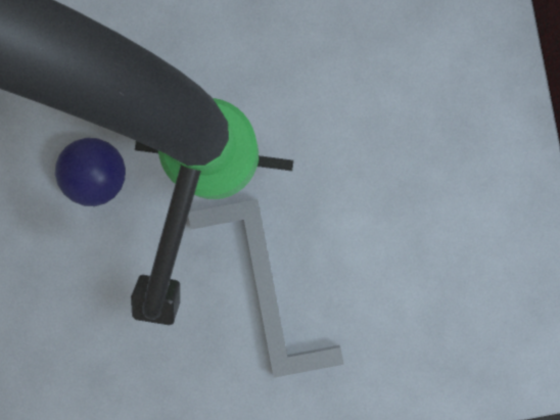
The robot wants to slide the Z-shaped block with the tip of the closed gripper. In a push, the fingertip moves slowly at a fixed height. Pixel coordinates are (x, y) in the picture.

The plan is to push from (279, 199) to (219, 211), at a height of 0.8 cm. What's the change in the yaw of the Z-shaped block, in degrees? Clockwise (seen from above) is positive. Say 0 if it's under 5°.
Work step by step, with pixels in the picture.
In the picture, it goes mostly left.
The center of mass is at (265, 287).
The push's line passes above the center of mass.
Pushing left, above the center of mass, turns it counterclockwise.
Answer: -21
